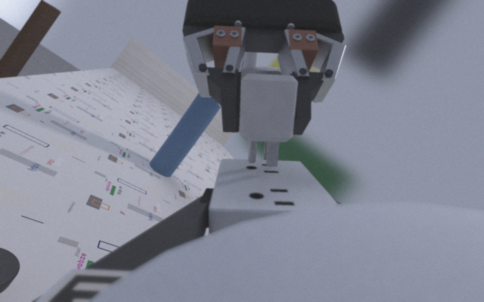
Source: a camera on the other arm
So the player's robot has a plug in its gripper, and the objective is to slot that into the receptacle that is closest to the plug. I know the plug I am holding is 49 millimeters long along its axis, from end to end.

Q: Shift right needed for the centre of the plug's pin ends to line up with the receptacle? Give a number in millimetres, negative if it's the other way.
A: 0
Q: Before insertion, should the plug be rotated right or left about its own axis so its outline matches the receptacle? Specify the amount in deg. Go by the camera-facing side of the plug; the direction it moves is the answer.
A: 0 degrees
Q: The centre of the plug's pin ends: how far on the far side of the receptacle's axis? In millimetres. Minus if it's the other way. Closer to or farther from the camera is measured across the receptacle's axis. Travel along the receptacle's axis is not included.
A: 0
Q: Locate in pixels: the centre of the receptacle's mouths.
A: x=261, y=167
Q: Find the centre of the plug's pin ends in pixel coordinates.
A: x=261, y=162
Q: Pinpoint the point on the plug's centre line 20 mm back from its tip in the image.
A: x=263, y=129
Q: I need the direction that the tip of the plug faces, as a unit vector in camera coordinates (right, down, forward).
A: [-0.04, 0.97, 0.25]
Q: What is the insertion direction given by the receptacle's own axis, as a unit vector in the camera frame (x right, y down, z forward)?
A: [-0.04, 0.97, 0.25]
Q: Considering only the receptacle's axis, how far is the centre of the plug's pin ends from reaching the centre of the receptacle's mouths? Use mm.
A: 3 mm
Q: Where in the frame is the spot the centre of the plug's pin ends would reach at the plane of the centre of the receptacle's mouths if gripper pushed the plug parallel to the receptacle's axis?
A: x=261, y=167
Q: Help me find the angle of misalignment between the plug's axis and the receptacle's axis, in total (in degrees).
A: 0
